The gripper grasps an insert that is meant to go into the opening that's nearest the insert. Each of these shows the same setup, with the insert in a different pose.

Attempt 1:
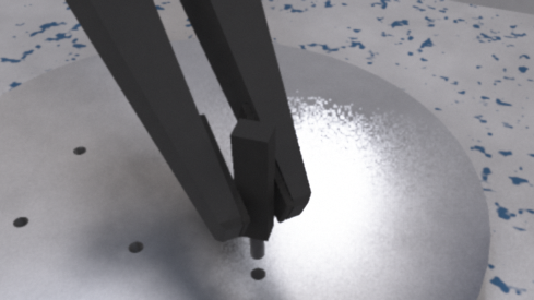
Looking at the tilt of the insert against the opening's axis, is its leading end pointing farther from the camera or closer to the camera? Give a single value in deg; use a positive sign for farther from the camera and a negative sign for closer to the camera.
0.0

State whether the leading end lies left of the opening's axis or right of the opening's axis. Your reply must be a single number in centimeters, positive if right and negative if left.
0.00

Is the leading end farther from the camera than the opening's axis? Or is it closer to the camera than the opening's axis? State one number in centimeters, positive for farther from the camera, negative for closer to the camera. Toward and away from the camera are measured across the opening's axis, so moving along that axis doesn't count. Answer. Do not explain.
0.00

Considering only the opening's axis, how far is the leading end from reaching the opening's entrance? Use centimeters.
0.86 cm

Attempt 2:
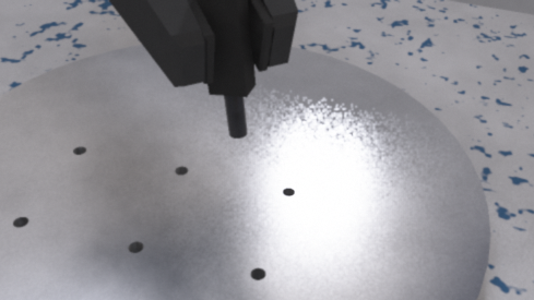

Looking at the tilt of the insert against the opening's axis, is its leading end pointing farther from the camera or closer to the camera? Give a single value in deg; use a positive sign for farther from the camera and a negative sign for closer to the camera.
-9.1

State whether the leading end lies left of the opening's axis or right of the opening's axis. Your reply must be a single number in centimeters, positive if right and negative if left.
-0.31

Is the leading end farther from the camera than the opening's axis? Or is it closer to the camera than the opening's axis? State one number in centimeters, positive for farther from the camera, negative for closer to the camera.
0.08

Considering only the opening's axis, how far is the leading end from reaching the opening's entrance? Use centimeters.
4.68 cm

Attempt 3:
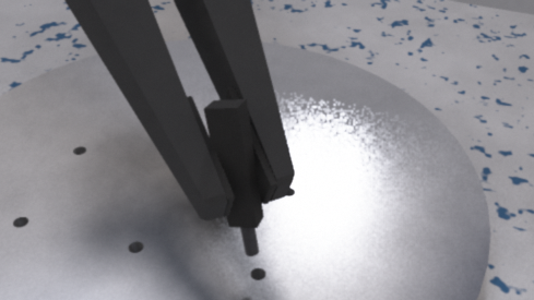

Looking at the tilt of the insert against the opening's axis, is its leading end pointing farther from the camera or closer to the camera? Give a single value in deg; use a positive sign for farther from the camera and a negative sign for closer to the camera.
-17.4

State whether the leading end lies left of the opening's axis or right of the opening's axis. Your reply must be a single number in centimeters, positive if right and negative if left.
-0.14

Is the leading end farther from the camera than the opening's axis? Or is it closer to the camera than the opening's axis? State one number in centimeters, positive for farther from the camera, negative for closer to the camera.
0.07

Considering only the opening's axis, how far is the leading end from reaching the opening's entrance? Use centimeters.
0.87 cm

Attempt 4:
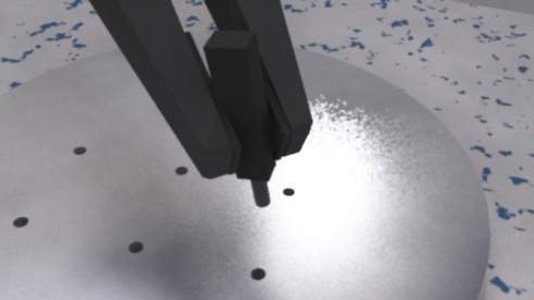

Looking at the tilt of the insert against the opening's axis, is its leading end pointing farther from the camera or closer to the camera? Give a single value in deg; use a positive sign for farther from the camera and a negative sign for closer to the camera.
-1.0

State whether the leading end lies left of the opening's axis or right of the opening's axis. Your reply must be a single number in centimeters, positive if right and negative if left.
0.18

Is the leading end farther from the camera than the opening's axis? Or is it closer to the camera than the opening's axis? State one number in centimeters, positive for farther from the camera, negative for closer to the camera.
0.08

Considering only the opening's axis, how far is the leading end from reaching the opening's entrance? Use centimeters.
2.71 cm

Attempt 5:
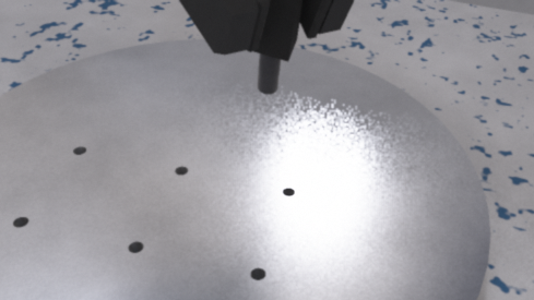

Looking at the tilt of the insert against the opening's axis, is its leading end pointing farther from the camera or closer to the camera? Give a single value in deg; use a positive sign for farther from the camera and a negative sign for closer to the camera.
11.9

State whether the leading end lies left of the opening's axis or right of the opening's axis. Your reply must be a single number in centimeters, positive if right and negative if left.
0.30

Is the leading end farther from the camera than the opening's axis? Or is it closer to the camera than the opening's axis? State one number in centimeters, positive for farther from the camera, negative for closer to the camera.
-0.11

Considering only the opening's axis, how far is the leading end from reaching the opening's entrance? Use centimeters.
5.87 cm

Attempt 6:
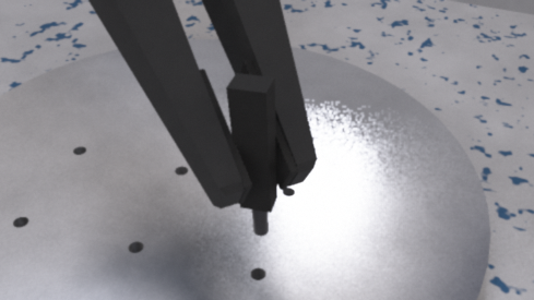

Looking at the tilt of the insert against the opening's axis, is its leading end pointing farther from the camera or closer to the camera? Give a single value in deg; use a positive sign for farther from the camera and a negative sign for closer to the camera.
-3.7

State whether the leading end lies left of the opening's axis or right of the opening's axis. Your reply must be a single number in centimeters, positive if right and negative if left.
0.11

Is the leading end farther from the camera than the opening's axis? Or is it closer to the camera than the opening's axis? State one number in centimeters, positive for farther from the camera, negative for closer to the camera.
0.03

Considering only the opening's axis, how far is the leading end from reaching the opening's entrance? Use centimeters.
1.76 cm

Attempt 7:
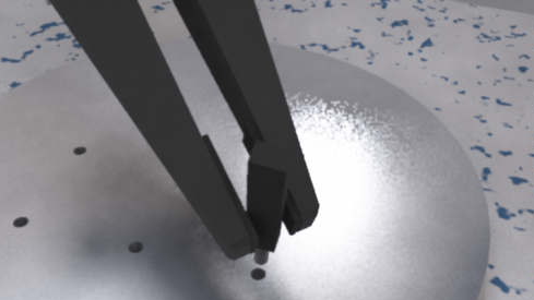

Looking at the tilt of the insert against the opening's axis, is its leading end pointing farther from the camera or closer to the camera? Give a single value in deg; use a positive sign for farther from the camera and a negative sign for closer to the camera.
8.3

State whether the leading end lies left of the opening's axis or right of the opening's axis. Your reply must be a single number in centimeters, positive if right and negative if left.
0.09

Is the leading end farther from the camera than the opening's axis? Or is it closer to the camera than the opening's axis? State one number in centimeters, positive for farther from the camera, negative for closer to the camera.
-0.10

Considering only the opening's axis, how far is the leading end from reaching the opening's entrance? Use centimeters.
0.78 cm

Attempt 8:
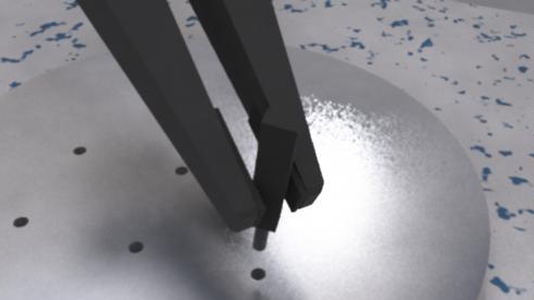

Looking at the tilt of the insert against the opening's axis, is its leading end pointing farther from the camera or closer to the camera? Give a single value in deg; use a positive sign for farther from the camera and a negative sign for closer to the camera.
-1.9

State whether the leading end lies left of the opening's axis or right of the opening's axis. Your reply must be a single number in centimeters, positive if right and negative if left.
0.05

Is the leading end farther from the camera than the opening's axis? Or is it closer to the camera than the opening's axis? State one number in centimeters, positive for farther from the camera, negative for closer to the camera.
0.31

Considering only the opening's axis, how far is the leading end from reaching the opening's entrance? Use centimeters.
0.84 cm
